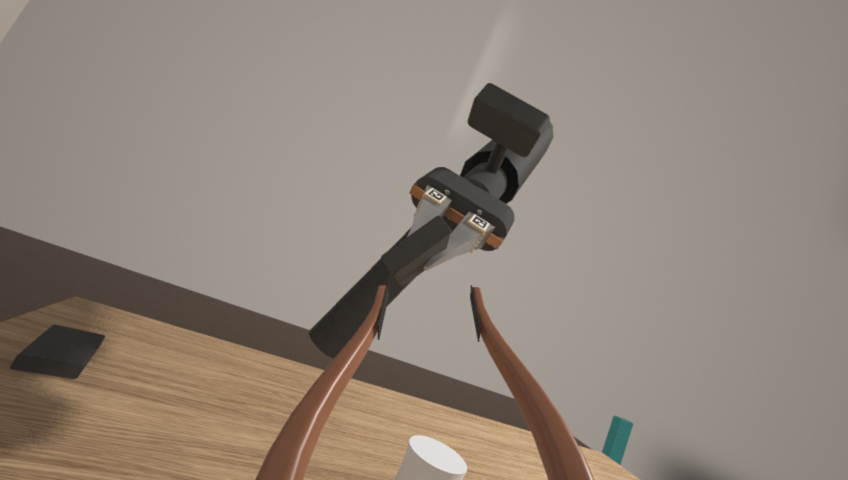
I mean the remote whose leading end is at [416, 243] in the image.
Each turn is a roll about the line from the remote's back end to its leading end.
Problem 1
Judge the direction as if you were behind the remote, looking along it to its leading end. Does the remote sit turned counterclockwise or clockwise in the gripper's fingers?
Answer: Counterclockwise
